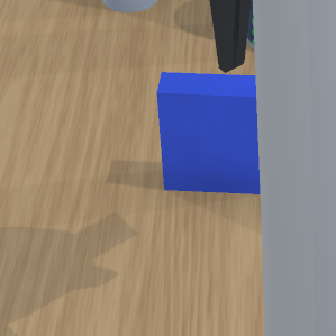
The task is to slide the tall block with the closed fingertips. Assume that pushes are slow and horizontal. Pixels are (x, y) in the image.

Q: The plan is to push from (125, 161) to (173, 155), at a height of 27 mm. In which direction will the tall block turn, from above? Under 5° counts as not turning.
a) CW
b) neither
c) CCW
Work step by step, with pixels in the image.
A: In the image, it goes mostly right.
The center of mass is at (214, 134). Projected to the push's height, it's at (215, 151).
The push's line passes through the center of mass.
Pushing right, through the center of mass, slides it with almost no turn.
Answer: b
